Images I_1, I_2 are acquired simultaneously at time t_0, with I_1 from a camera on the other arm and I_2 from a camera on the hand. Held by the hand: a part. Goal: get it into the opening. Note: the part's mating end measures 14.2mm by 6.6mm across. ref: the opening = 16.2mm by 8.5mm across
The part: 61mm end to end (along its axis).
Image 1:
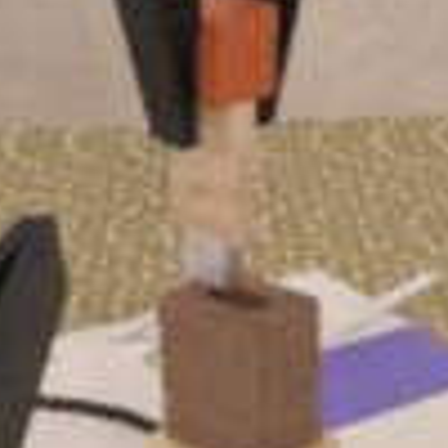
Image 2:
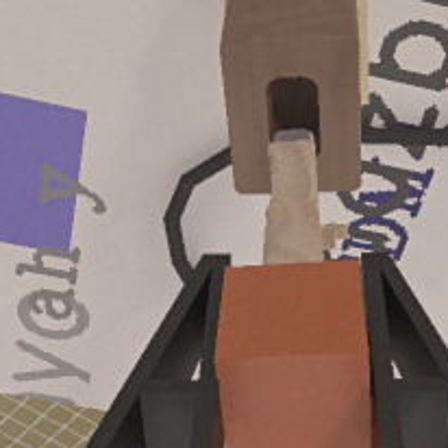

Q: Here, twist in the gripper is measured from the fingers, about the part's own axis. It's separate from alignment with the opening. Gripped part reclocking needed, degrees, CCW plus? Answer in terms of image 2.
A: -4°
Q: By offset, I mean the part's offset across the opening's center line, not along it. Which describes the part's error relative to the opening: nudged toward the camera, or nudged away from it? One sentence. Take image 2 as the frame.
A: It's nudged away from the camera.
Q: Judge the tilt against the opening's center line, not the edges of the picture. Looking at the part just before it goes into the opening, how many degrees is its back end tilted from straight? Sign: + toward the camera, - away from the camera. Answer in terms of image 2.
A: +5°
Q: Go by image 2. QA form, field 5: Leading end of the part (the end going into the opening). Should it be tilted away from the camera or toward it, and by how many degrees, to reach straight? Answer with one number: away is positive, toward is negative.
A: -5°
